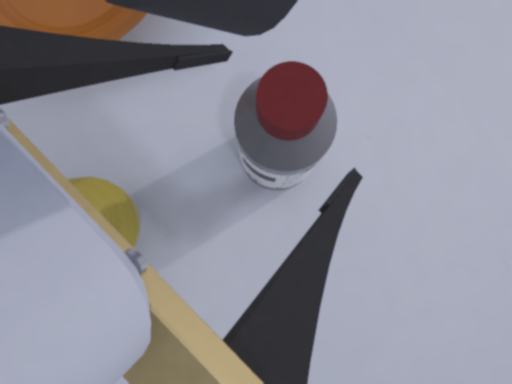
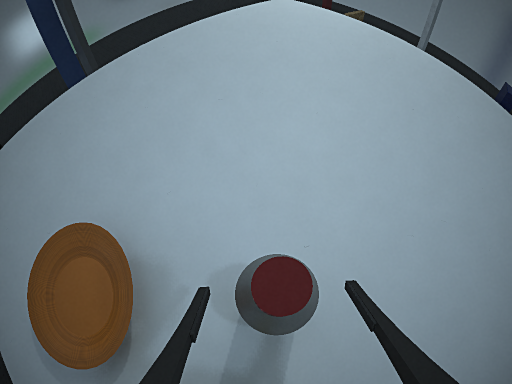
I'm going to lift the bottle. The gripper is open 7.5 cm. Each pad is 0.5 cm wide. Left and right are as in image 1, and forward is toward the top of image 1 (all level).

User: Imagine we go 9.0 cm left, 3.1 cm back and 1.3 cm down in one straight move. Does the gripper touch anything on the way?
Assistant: No.
